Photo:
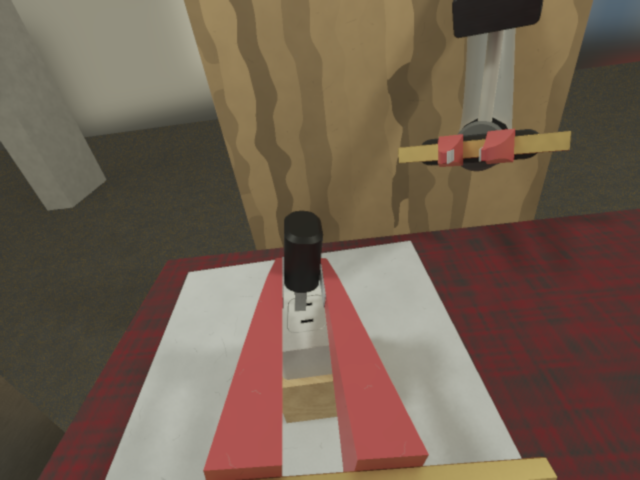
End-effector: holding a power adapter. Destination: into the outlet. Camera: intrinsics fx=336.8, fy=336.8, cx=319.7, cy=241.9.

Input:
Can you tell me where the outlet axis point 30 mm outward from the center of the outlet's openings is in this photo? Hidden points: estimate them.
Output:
(298, 272)
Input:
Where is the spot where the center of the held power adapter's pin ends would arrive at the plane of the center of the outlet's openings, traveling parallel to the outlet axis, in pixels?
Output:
(301, 311)
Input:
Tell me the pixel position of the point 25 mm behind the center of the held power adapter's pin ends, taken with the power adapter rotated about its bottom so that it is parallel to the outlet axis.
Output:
(291, 268)
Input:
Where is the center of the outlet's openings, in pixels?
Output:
(306, 312)
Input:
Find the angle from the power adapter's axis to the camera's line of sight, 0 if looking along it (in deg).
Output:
45
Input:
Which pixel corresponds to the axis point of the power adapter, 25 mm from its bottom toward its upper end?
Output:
(301, 267)
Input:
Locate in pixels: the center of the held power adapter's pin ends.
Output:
(299, 302)
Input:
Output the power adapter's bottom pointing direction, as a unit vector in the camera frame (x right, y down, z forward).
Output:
[-0.07, 0.82, 0.57]
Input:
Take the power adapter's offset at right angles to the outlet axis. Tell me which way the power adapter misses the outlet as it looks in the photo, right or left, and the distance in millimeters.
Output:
Left, 2.6 millimeters
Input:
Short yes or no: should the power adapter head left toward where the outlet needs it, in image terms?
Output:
No
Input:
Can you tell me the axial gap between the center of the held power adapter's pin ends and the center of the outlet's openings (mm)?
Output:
7.1
